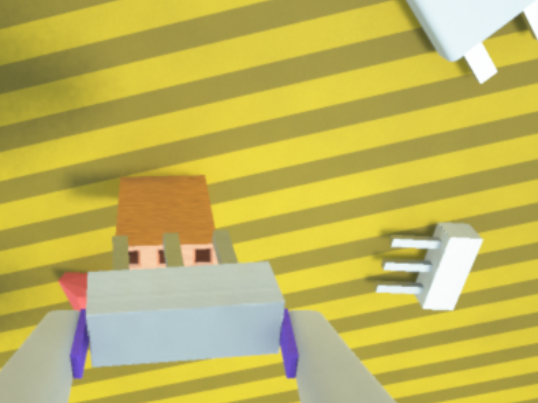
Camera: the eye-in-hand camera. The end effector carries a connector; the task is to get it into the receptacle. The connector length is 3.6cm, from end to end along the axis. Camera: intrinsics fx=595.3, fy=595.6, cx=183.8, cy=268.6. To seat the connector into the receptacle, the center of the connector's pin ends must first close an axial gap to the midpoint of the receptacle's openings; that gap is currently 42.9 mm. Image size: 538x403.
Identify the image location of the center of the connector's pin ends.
[170, 239]
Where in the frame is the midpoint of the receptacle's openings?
[166, 258]
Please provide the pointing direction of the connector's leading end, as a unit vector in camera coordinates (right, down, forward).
[-0.11, -0.56, 0.82]
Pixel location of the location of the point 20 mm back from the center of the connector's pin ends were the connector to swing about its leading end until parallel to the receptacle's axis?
[173, 288]
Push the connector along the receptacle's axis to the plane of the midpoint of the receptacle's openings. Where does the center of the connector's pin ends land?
[165, 165]
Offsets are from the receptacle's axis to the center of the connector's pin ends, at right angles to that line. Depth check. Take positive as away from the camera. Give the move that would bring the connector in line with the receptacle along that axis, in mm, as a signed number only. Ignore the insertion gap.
+33.0
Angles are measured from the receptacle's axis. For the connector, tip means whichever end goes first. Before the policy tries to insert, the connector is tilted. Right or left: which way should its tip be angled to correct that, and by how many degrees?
Right, 3 degrees
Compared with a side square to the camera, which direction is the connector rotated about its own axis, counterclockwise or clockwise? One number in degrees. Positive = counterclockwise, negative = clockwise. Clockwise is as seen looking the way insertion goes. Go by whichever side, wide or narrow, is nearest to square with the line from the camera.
-8
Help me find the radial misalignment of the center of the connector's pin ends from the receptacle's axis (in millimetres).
33.0
